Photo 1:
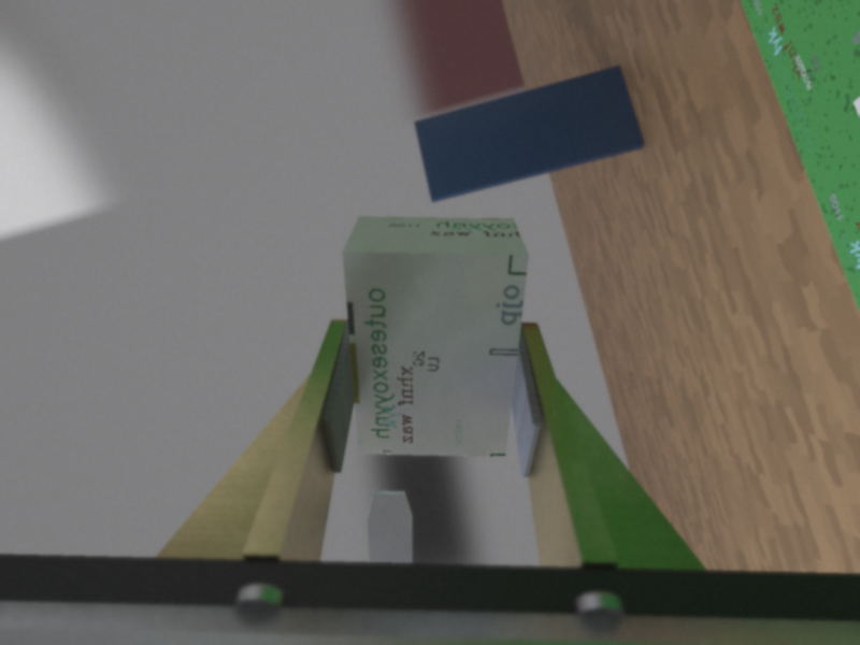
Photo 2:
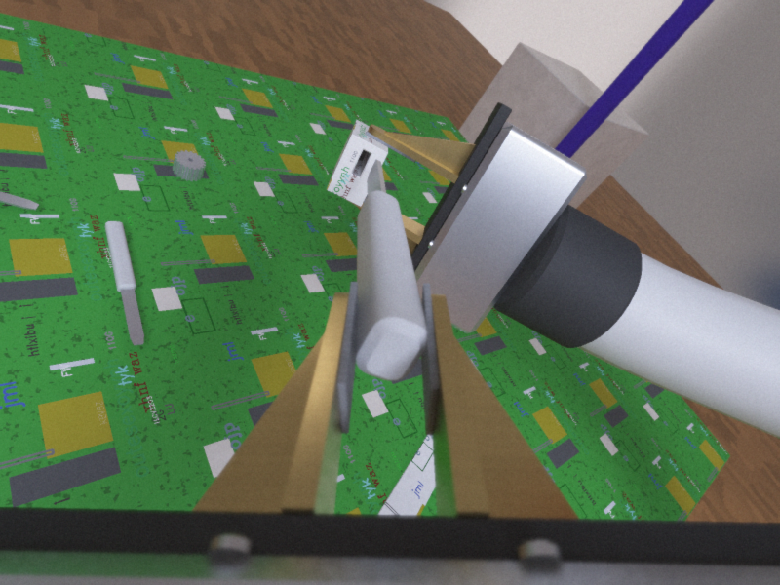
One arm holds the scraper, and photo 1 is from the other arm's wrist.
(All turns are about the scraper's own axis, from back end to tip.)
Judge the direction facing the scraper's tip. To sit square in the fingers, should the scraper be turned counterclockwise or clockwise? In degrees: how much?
26° clockwise
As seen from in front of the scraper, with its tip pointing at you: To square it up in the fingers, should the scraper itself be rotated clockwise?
yes
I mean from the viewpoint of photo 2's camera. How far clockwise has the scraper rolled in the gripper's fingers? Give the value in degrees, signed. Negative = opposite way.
26
